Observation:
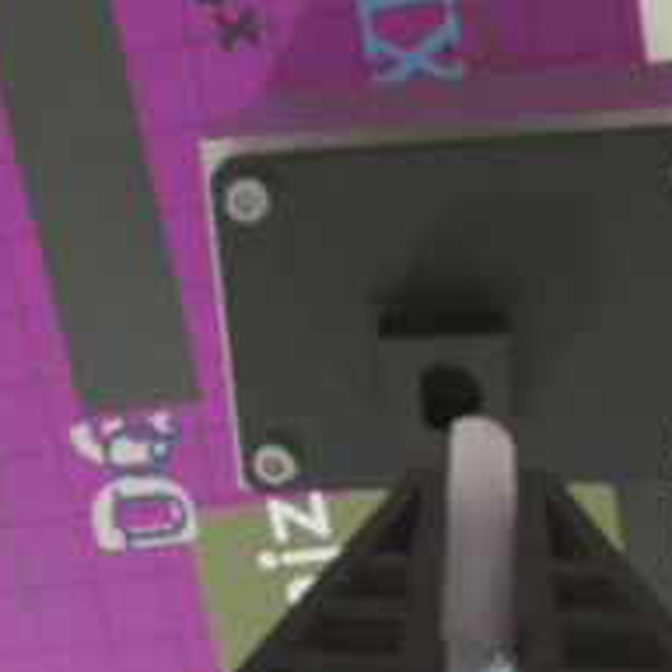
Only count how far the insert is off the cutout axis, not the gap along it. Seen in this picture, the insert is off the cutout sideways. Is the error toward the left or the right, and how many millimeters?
Toward the right, 3.7 mm
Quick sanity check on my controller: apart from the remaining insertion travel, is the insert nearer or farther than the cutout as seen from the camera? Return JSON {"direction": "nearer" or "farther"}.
{"direction": "nearer"}
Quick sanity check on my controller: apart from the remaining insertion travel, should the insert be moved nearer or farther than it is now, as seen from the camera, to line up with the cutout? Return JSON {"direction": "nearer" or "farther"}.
{"direction": "farther"}
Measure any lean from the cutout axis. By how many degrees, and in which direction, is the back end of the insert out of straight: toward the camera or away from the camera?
7°, away from the camera
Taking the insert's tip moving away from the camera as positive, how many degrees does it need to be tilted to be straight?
7°
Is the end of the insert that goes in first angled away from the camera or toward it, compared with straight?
toward
